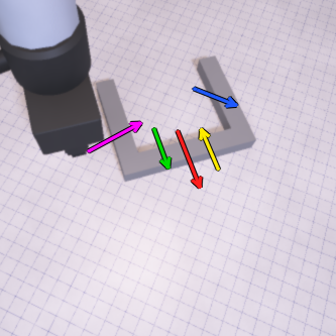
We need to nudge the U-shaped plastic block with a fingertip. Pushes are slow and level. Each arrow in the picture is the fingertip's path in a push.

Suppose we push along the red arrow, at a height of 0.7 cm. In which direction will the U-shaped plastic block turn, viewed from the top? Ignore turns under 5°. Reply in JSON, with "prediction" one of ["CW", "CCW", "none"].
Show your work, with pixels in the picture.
The push goes from (177, 131) to (199, 186).
In the picture, it goes mostly down.
The center of mass is at (177, 125).
The push's line passes through the center of mass.
Pushing down, through the center of mass, slides it with almost no turn.
Answer: {"prediction": "none"}
